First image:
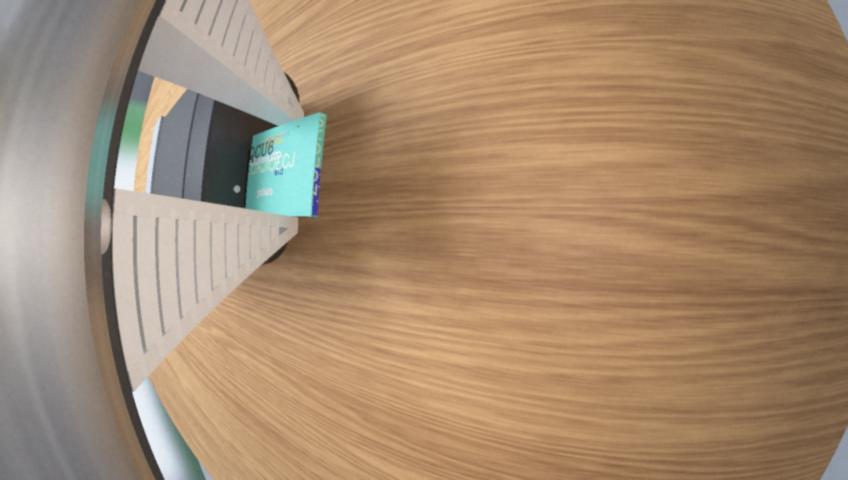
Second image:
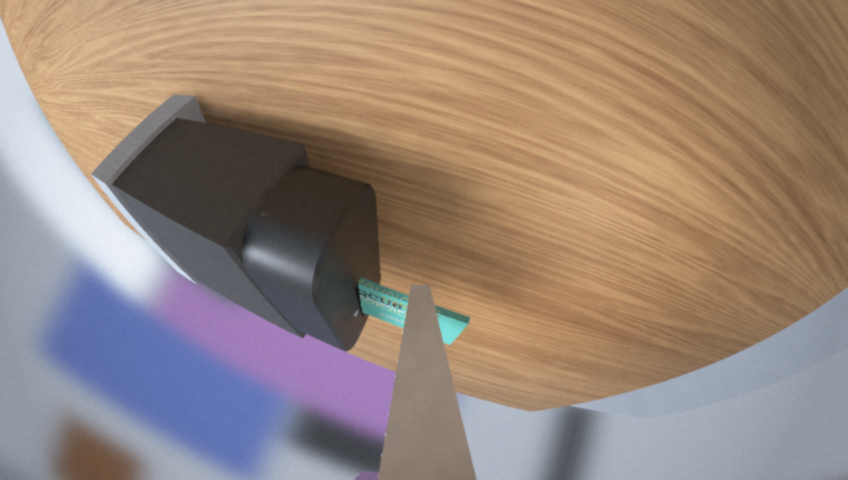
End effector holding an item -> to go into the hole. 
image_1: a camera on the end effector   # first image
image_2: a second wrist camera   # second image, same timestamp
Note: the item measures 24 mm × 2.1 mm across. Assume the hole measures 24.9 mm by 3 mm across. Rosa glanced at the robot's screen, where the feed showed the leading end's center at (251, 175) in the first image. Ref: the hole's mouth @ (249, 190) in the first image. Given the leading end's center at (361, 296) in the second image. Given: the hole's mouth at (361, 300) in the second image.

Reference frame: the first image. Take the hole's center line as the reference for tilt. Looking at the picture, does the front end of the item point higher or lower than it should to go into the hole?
higher
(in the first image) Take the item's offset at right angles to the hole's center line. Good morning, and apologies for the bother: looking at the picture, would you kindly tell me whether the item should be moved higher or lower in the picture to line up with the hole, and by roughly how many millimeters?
Lower, by 4 mm
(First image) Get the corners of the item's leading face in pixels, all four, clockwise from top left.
(252, 136), (258, 137), (250, 215), (244, 215)
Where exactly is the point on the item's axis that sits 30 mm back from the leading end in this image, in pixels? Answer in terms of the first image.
(312, 164)
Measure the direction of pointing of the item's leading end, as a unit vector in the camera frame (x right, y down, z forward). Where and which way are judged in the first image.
[-0.86, -0.06, 0.51]
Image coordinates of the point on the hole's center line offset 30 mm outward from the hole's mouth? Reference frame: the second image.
(449, 332)
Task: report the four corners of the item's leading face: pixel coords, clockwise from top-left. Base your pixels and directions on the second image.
(360, 277), (364, 307), (362, 312), (357, 283)
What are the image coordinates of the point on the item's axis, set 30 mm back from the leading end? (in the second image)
(453, 330)
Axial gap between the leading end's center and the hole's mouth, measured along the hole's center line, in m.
0.001 m
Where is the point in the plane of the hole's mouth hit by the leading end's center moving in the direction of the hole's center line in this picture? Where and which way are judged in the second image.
(359, 295)
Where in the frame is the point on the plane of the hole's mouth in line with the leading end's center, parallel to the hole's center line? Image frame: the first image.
(250, 175)
